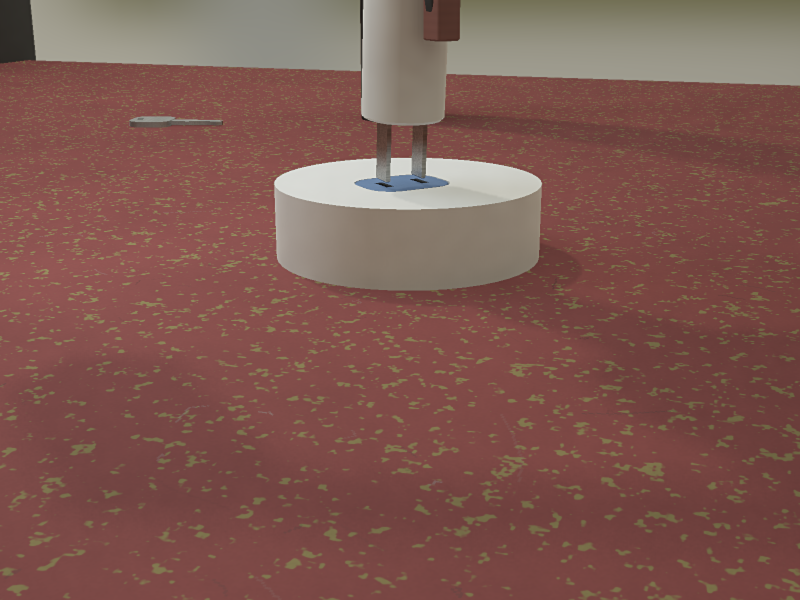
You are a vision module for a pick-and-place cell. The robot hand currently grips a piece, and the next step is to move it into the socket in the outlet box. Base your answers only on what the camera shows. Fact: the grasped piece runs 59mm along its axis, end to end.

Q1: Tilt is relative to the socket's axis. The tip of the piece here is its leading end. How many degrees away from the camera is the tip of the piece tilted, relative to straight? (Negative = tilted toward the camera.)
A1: 3°
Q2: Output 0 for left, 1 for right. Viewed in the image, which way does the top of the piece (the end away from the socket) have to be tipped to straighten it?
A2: 0
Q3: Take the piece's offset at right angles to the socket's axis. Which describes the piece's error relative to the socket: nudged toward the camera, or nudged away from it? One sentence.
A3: It's nudged toward the camera.
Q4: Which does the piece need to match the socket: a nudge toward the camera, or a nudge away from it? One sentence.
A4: It needs a nudge away from the camera.
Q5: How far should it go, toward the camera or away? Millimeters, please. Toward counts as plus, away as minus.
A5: -3.3 mm
